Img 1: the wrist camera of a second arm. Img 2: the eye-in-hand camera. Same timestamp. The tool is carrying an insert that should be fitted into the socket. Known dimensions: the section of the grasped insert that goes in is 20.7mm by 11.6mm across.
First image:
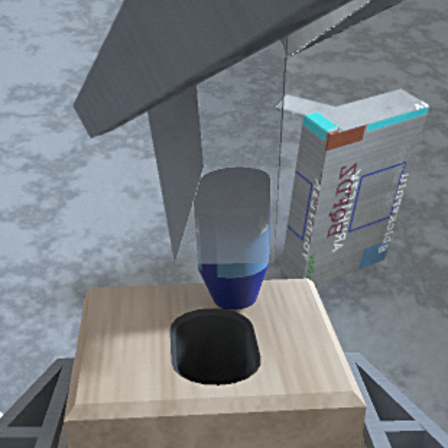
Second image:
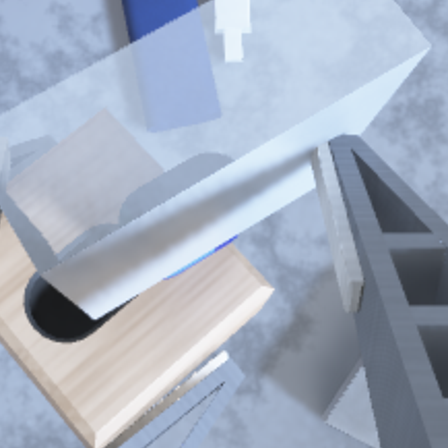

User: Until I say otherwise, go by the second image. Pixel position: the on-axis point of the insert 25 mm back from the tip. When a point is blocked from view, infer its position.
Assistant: (187, 188)
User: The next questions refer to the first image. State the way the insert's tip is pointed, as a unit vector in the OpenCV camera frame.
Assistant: [0.07, 0.81, 0.58]
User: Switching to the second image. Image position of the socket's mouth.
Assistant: (88, 281)
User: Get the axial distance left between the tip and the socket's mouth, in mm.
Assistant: 1
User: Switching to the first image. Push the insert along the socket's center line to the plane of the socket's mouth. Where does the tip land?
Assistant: (236, 295)
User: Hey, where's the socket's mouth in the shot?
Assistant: (213, 343)
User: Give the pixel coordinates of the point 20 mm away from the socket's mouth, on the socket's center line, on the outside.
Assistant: (213, 223)
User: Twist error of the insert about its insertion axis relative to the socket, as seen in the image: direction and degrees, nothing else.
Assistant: clockwise 10°
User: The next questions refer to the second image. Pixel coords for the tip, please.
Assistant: (181, 243)
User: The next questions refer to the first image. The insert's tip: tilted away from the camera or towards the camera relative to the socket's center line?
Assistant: away
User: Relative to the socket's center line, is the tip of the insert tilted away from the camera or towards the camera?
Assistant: away
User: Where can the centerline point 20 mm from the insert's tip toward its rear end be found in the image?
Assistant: (232, 179)
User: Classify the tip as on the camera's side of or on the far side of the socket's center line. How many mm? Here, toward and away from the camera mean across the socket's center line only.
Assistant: 16 mm to the far side
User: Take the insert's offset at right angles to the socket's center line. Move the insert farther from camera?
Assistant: No
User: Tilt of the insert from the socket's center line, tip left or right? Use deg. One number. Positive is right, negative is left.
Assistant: 2
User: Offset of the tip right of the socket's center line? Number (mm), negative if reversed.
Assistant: 4
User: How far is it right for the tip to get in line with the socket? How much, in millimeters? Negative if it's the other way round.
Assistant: -4
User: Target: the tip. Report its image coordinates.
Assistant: (236, 290)
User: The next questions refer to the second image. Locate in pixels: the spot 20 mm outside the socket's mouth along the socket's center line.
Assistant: (87, 246)
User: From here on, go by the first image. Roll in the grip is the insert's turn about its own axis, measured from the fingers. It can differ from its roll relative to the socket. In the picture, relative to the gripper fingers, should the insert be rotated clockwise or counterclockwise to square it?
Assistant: It should be rotated clockwise.
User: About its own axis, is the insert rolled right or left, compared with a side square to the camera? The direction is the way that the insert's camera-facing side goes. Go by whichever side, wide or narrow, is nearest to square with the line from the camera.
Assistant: left
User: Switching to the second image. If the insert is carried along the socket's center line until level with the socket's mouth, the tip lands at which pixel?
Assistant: (180, 245)
